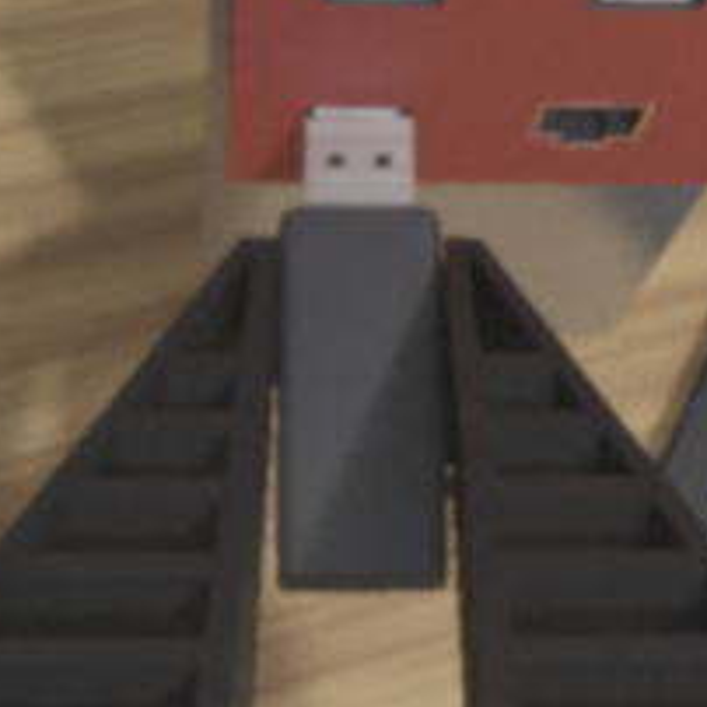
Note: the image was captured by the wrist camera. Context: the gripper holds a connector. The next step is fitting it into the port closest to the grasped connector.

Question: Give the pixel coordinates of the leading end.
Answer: (358, 125)

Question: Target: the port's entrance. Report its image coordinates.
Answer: (357, 119)

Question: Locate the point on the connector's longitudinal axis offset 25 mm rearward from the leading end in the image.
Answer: (360, 331)

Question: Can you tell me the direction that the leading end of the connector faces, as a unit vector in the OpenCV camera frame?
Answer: [-0.03, -0.89, 0.46]

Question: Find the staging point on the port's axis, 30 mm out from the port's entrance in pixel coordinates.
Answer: (370, 367)

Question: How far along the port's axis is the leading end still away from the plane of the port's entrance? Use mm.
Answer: 1 mm

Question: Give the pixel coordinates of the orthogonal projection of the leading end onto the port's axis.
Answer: (357, 130)

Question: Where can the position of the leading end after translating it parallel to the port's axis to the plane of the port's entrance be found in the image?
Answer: (358, 115)

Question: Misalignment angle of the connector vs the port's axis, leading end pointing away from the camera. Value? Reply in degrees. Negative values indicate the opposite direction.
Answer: 0

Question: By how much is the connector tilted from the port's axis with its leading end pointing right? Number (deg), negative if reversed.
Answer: 2

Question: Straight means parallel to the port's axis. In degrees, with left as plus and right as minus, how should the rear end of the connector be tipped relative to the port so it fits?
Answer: -2°

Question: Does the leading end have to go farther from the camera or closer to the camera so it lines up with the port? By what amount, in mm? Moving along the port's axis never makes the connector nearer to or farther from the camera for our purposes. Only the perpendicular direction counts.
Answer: 1 mm farther

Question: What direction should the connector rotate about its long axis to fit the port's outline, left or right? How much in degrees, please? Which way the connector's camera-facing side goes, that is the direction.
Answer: 6 degrees right

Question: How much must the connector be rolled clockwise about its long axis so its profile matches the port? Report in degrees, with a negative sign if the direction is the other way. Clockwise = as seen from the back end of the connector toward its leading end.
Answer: 6

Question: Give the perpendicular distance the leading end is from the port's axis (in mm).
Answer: 1
